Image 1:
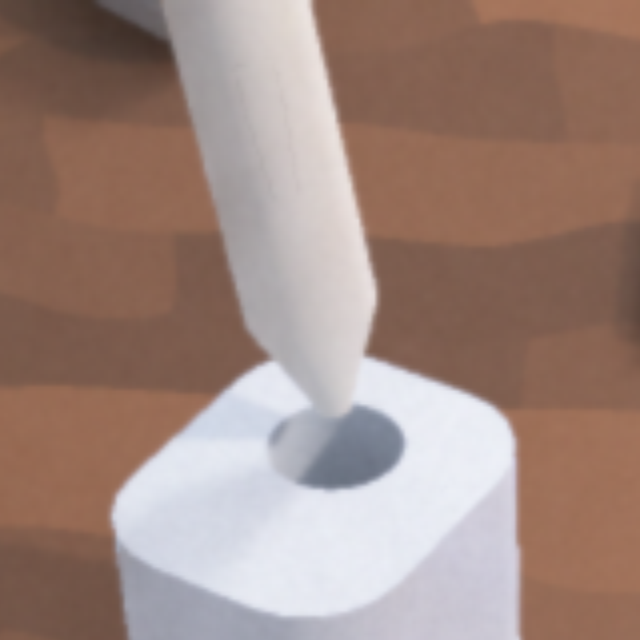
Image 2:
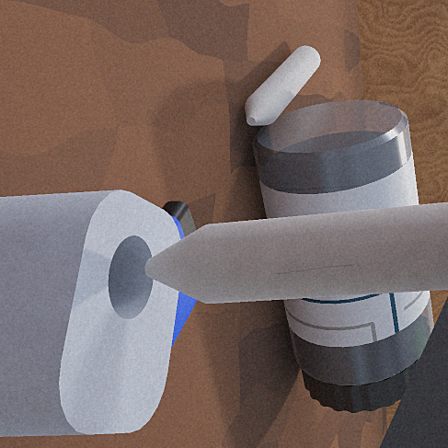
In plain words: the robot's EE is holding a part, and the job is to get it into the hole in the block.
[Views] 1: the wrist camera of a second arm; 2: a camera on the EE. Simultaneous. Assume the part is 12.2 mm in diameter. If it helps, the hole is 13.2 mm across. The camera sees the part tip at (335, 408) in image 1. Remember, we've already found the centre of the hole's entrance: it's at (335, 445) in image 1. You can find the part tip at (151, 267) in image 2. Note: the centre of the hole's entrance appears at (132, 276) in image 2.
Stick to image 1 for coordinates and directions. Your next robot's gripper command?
Swing the part's tail end 8 degrees right and 5 degrees towards the camera, pivoting on its tip. Move the part 1.3 mm towards the camera. Then guide it straight in.
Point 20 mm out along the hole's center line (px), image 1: (322, 269)
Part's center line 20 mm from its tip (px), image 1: (289, 222)
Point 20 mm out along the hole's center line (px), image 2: (251, 271)
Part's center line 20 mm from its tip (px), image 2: (261, 259)
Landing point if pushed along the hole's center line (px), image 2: (131, 268)
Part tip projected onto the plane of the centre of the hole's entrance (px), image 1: (337, 437)
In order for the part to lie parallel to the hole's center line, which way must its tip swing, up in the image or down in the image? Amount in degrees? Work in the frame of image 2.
1 degree up
